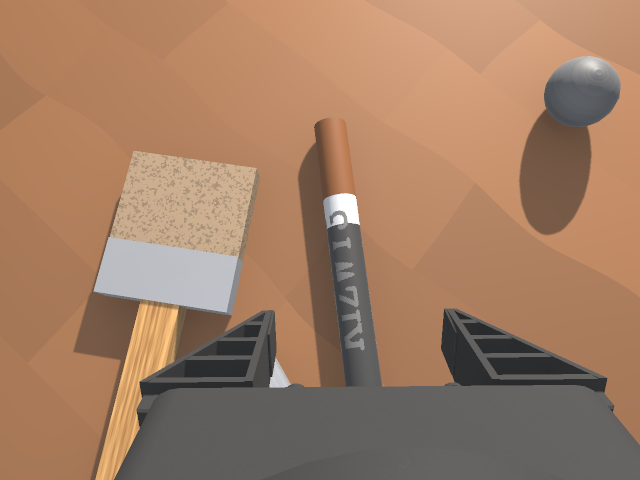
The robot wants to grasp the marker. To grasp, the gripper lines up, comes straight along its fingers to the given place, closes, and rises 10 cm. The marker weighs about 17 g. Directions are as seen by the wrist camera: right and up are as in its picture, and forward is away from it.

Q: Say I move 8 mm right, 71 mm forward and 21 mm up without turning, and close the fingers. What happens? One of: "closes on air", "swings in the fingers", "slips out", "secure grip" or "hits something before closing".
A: secure grip

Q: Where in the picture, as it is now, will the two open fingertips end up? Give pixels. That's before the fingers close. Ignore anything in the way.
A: (306, 257) and (421, 255)

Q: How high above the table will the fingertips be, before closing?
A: 12 mm

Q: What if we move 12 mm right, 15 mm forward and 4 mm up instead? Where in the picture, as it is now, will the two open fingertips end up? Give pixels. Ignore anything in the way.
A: (314, 310) and (466, 308)

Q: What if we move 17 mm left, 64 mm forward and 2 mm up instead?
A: (249, 301) and (368, 299)
